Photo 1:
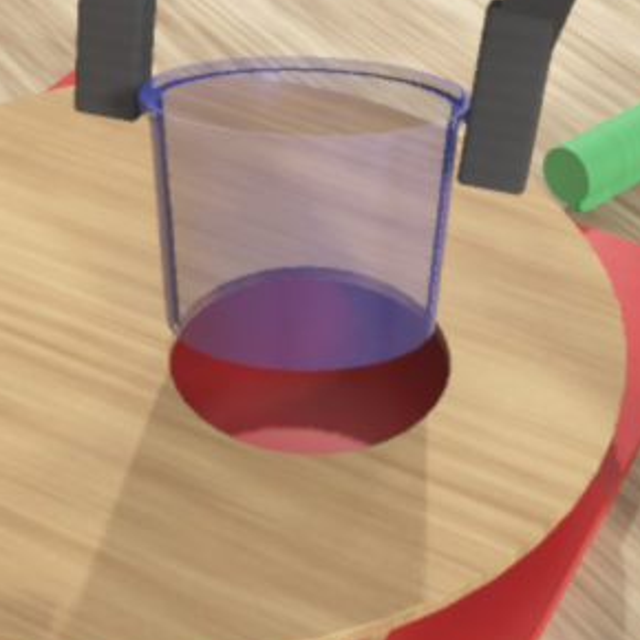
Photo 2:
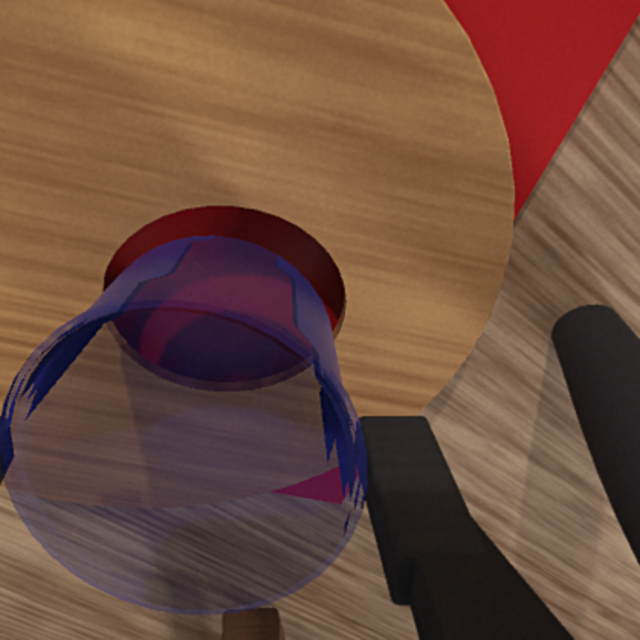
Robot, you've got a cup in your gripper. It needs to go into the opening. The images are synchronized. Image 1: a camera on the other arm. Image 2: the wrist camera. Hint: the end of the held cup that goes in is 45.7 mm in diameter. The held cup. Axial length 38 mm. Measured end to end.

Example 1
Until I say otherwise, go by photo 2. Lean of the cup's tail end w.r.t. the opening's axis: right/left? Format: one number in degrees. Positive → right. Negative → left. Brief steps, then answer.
Leading end at x=214, y=348
30 mm back along its center line: x=187, y=439
If it were straight, that would be at x=205, y=483
The difference has a component of 19.3 px left
At about 6.51 px/mm, that's 19.3 / 6.51 = 3.0 mm
Its tail end leans asin(3.0 / 30) = 6° that way, so its leading end points right
=> -6

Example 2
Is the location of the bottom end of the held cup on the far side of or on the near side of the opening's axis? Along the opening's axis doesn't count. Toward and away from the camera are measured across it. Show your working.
Photo 2: leading end at x=214, y=348, opening at x=223, y=308
Photo 1: leading end at x=301, y=314, opening at x=310, y=354
Let g be the gap along the axis, d the offset away from photo 2's camera, and s the offset to the right in photo 2
s ≈ -1.4 mm
In photo 2 it looks 7.8 mm out along the axis: 0.66 g + 0.75 d + 0.01 s = 7.8
In photo 1 it looks 6.6 mm out along the axis: 0.75 g - 0.64 d - 0.18 s = 6.6
Solving: g = 9.9 mm, d = 1.7 mm
=> far side

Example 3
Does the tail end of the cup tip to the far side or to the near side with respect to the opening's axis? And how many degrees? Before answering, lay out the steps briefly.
If it were straight, the cup would be seen about 44° from end-on
It's seen about 28° from end-on
Its tail end leans 44 - 28 = 16° to the near side, so its leading end points to the far side
=> near side, 16 degrees
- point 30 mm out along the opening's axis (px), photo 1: x=315, y=213
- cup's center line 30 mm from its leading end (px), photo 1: x=304, y=140
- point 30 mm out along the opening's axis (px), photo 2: x=216, y=426
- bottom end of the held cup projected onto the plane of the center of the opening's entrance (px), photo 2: x=216, y=314
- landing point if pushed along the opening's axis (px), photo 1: x=299, y=358

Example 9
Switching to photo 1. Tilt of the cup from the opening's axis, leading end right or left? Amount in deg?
right, 1 degree

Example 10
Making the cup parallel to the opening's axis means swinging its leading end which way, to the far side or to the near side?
far side

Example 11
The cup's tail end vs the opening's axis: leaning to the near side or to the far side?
far side
